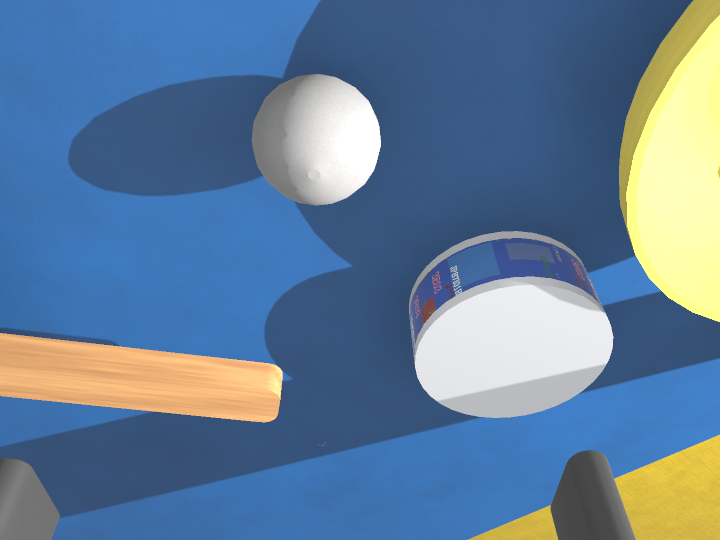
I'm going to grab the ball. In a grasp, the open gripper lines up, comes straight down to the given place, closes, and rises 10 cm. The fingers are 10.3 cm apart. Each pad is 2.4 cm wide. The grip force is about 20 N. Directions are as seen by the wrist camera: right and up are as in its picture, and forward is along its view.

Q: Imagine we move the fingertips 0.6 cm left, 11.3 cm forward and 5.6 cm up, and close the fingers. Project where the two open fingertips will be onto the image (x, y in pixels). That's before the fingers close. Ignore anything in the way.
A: (179, 238) and (450, 236)

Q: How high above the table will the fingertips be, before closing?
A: 2.7 cm

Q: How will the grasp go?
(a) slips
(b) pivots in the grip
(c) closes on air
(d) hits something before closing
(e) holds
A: c

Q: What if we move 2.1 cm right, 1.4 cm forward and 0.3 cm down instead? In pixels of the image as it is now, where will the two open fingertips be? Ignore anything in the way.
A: (172, 483) and (631, 477)
